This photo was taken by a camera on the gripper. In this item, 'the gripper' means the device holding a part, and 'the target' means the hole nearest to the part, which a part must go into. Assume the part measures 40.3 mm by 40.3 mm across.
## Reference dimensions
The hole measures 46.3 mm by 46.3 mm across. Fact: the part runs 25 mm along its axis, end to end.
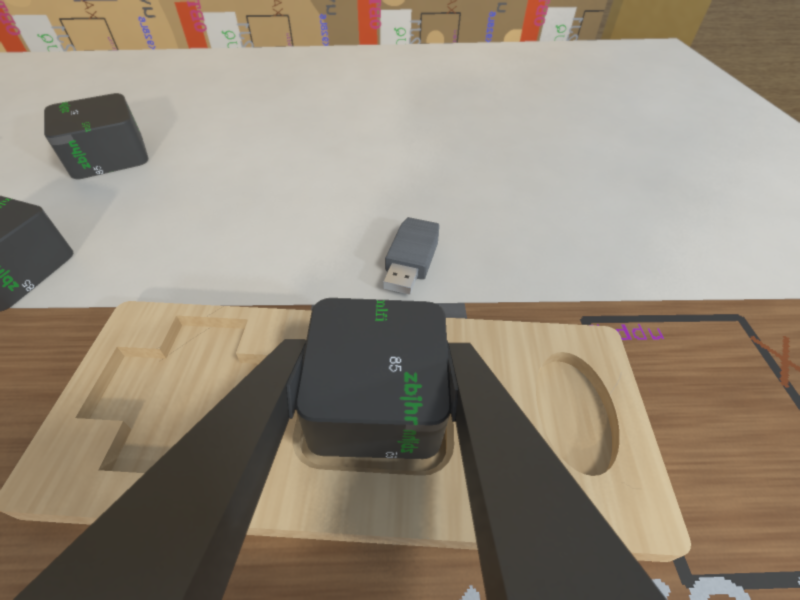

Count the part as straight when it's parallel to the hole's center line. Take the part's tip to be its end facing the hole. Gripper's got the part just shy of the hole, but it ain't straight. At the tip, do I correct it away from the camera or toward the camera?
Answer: Toward

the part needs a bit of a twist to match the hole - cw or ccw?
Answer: cw

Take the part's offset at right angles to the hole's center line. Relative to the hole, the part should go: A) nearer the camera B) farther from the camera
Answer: B

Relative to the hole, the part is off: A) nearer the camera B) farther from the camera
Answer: A

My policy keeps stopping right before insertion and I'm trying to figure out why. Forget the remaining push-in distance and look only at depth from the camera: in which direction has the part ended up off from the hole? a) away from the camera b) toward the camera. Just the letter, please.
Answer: b
